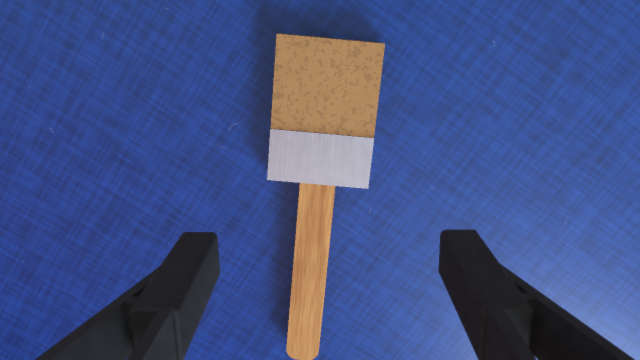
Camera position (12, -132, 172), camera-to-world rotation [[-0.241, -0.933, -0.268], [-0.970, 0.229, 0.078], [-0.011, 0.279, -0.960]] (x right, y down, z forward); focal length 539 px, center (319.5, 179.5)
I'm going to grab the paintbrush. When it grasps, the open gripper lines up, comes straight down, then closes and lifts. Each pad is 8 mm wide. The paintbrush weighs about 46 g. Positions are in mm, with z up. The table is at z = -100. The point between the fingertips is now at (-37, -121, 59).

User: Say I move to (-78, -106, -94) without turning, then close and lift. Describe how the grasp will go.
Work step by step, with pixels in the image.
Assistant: Open fingertips: (270, 210) and (366, 209)
Their height above the table: 6 mm
Way in: clear.
The fingers overlap it by 6 mm from their tips.
Width at the pads: 18 mm
Once gripped, the pads press on it about 5° from head-on.
Weight: about 46 g
Center of mass: (318, 175), 19 mm horizontally from the middle of where it's gripped
The pads can hold that.
Answer: It's held firmly, and lifts cleanly.

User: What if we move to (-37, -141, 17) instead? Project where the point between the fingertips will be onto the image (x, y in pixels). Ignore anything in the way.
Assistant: (394, 181)

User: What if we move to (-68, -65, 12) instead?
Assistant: (189, 314)
